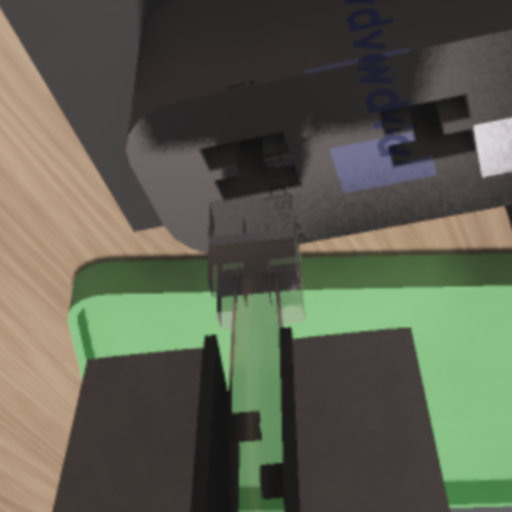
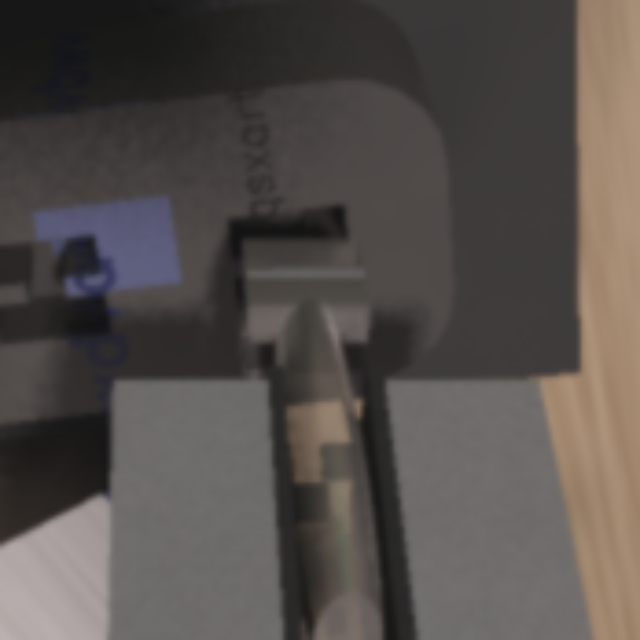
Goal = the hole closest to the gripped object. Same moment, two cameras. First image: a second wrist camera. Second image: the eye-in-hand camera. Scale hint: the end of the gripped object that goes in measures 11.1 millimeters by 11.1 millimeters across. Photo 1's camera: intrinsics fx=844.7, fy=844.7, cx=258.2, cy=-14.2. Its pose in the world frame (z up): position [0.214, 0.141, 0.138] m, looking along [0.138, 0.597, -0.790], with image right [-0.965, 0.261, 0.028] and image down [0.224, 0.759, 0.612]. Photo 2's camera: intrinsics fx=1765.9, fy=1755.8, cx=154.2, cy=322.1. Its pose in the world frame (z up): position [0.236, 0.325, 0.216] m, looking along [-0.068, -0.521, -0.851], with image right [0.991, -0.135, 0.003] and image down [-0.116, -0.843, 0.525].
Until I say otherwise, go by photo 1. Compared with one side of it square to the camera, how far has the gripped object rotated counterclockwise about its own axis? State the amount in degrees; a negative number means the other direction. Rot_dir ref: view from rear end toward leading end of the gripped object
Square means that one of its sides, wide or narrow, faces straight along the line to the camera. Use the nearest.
7

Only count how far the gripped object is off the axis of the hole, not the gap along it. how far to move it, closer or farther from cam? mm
closer, 2.0 mm

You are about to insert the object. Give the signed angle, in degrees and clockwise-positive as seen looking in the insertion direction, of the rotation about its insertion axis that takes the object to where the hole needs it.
-8°

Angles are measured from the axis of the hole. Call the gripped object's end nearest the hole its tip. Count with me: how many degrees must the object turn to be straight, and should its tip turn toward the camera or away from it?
2 degrees, toward the camera.

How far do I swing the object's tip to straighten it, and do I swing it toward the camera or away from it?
2°, toward the camera

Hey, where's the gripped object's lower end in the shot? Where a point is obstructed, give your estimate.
[255, 222]

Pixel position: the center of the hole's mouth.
[252, 168]

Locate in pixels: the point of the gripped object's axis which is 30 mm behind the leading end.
[260, 444]

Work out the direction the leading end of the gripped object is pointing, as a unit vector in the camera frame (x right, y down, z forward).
[-0.02, -0.58, 0.81]

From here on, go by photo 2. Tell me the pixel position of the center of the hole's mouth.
[291, 262]

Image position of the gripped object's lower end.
[297, 284]

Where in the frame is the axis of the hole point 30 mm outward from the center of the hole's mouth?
[315, 429]

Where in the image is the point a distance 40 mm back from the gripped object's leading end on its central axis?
[334, 551]

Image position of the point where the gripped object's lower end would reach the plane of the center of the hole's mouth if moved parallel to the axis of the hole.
[291, 245]

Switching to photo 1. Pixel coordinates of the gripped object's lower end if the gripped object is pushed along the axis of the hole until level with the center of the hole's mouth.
[254, 176]
